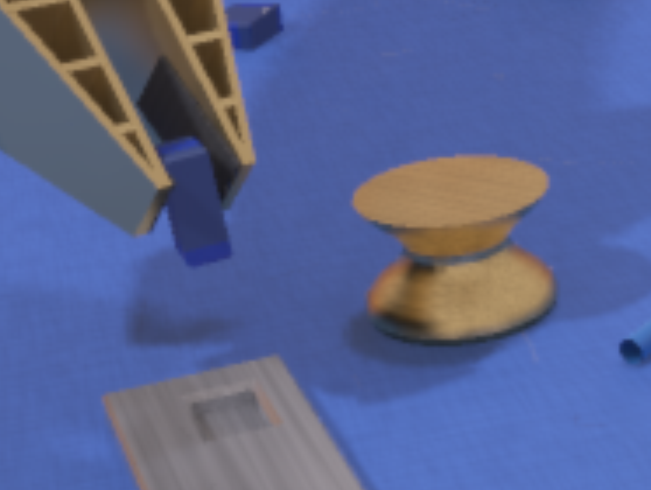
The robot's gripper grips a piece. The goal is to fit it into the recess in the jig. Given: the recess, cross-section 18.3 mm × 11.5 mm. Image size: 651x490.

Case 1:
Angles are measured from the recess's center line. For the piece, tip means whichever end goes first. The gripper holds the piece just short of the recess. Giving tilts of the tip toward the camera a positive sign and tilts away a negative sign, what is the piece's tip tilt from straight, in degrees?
+7°

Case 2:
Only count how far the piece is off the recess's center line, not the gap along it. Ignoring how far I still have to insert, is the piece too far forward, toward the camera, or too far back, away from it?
It's too far back.

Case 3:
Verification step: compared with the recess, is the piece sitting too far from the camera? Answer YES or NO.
YES

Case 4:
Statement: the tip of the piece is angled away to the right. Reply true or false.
true

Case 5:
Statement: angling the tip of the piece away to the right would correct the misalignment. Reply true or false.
false

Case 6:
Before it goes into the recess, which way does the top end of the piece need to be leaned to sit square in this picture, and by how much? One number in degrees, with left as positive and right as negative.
-5°
